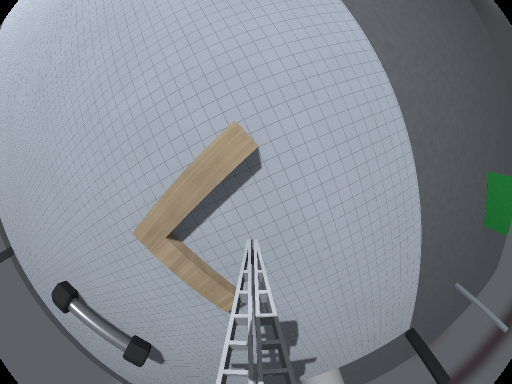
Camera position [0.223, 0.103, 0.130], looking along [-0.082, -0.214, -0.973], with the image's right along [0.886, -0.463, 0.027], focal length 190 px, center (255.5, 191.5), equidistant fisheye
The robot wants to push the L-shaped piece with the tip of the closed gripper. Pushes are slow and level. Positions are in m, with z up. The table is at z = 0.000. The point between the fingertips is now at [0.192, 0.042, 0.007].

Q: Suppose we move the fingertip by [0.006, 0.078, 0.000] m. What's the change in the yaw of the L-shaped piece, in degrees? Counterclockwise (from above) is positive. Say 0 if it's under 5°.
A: 20

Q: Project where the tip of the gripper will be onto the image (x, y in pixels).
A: [203, 143]

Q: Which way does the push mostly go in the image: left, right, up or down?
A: up

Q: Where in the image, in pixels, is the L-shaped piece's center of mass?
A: [191, 232]

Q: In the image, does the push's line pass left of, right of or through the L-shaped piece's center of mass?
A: Right of it
